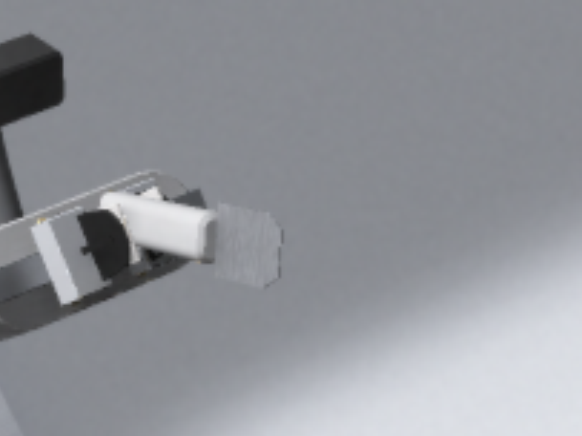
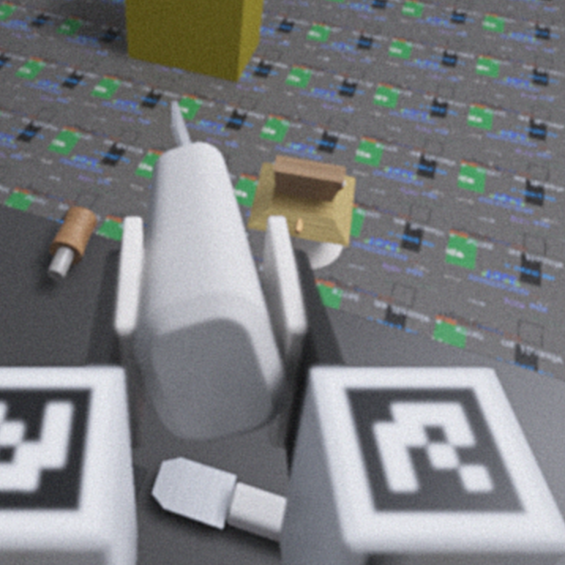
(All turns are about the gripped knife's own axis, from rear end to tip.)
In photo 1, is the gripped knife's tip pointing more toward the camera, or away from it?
Toward
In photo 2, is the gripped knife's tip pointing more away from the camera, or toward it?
Away
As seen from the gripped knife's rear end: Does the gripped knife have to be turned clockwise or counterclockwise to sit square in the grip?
Clockwise
